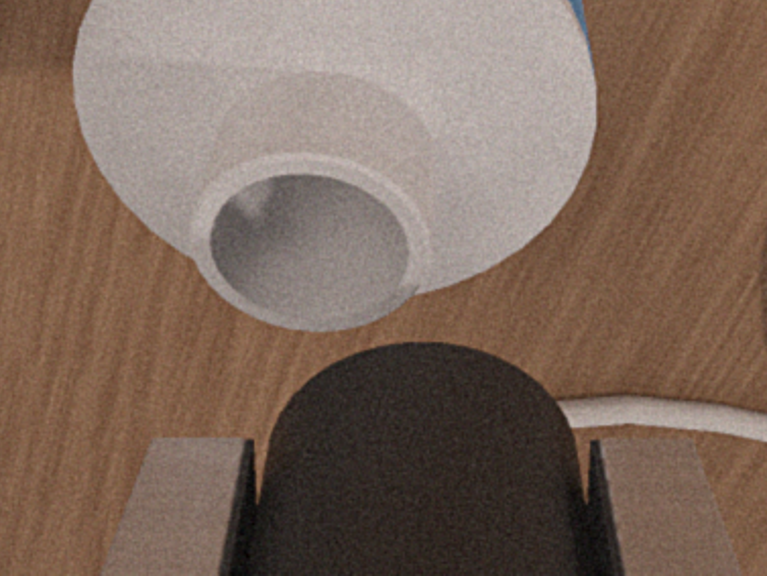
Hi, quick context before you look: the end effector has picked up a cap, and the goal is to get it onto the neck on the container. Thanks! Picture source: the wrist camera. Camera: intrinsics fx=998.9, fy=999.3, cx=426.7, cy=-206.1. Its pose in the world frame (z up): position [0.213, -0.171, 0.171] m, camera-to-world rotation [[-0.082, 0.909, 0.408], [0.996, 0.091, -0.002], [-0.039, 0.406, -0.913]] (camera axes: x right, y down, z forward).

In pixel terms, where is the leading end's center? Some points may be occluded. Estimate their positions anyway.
(422, 466)
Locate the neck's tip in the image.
(309, 249)
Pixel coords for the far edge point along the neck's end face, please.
(303, 330)
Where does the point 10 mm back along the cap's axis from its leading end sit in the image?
(421, 563)
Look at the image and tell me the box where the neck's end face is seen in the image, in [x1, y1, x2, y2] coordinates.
[192, 160, 425, 331]
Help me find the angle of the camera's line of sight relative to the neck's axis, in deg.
49°
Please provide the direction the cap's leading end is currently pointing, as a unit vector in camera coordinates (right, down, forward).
[0.00, -0.27, 0.96]
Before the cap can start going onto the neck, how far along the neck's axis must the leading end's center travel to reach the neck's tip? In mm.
16.4 mm
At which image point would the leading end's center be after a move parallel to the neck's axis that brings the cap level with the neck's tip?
(428, 326)
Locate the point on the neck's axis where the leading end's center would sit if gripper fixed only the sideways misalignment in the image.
(284, 385)
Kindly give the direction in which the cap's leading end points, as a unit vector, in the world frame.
[0.15, -0.03, -0.99]
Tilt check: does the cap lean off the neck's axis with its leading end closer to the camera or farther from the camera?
farther
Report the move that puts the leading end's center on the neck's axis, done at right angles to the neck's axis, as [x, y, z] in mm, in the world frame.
[-10.7, -14.6, 0.0]
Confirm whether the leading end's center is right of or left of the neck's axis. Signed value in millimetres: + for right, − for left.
+14.8
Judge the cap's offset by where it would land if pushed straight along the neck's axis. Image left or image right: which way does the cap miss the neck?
Image right
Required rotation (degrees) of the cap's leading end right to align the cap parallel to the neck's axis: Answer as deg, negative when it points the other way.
+1
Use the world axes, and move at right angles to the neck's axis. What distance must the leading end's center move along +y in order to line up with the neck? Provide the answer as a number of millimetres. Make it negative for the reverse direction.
-14.6
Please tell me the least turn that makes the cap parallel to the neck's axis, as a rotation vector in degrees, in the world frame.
[2, 9, 0]
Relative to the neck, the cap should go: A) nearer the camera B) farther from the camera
A
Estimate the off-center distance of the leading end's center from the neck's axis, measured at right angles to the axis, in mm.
18.1 mm
